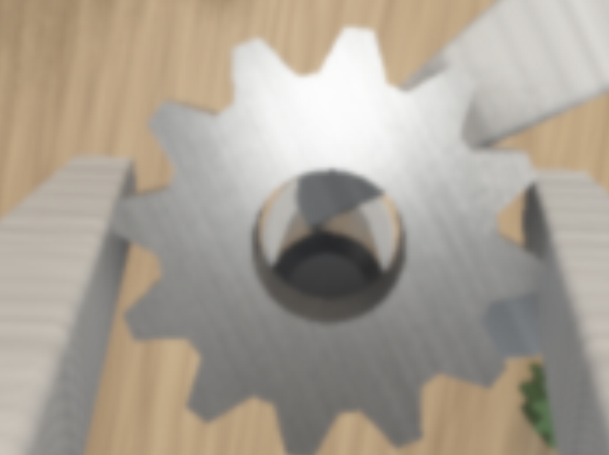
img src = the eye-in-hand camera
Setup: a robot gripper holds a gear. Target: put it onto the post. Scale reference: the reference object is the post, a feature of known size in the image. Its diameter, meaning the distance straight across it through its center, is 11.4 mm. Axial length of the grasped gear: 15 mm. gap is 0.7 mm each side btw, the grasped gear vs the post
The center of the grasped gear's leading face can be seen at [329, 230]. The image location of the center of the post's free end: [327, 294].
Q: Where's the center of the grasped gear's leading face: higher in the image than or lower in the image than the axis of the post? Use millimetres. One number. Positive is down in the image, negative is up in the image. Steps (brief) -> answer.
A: Leading end at [329, 230], post at [327, 294]
Gap along the axis ≈ 0.8 mm
Pushed straight on, it lands at [329, 229]
Its miss has a component of 64.8 px up in the image
Scale that way ≈ 10.72 px/mm
Offset = 64.8 / 10.72 = 6.0 mm
Answer: -6.0

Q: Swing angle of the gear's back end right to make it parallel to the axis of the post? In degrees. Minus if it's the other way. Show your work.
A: Leading end at [329, 230]
10 mm back along its center line: [329, 241]
If it were straight, that would be at [329, 241]
The difference has a component of 0.0 px left
At about 11.79 px/mm, that's 0.0 / 11.79 = 0.0 mm
Its back end leans asin(0.0 / 10) = 0° that way
Answer: 0

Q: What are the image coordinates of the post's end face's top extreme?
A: [326, 253]

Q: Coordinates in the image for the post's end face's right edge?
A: [367, 294]

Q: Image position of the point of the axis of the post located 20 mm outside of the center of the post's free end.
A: [325, 329]

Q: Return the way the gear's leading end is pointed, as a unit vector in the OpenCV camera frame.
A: [-0.02, -0.09, 1.00]

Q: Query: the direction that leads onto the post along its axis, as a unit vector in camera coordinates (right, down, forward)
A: [-0.02, -0.09, 1.00]

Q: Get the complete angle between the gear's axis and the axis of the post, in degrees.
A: 0
